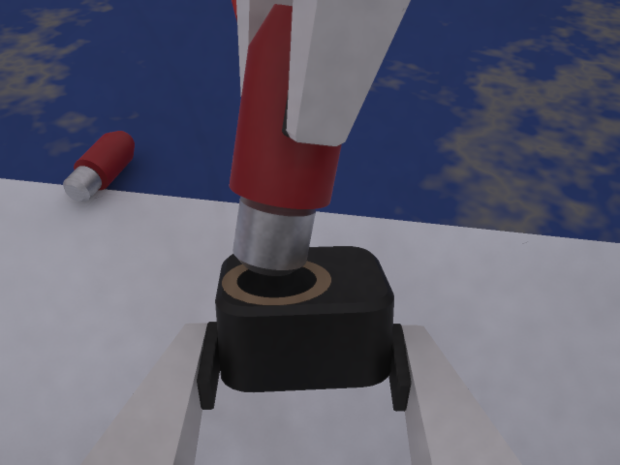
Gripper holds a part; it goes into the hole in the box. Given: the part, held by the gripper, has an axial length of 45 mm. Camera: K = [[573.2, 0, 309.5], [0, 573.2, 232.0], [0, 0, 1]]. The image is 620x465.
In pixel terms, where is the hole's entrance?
[276, 279]
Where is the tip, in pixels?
[268, 265]
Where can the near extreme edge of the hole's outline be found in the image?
[277, 297]
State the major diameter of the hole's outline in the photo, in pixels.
80 px
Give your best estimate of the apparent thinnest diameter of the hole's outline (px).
34 px
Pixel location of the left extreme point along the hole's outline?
[236, 281]
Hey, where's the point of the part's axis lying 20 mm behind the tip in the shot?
[285, 159]
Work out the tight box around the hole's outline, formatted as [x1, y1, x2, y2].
[236, 263, 316, 298]
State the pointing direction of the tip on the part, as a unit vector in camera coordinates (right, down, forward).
[-0.18, 0.93, 0.31]
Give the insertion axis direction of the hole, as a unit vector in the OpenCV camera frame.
[0.01, 0.94, 0.35]
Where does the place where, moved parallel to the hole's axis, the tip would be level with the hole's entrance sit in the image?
[268, 272]
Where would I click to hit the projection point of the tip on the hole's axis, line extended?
[276, 272]
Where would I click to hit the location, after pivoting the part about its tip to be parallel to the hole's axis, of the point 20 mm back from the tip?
[264, 159]
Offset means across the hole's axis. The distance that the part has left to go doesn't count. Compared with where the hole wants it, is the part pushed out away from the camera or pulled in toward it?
Pushed out
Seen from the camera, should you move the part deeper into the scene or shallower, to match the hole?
Shallower
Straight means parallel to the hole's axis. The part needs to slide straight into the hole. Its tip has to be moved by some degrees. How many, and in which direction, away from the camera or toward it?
2 degrees, away from the camera.
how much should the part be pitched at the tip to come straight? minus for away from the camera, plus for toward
-2°
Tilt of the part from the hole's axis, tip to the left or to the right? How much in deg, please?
Left, 11 deg
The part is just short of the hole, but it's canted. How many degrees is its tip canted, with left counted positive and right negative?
+11°
